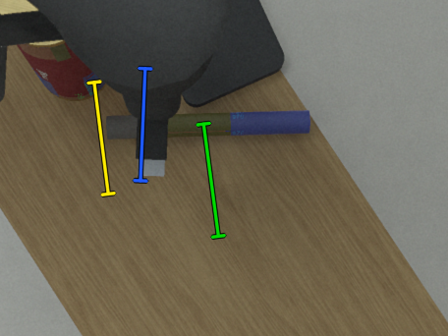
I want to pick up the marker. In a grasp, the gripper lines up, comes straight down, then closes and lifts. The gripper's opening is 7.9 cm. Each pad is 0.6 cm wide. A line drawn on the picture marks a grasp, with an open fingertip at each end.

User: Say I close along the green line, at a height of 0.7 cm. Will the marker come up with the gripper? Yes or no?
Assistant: No
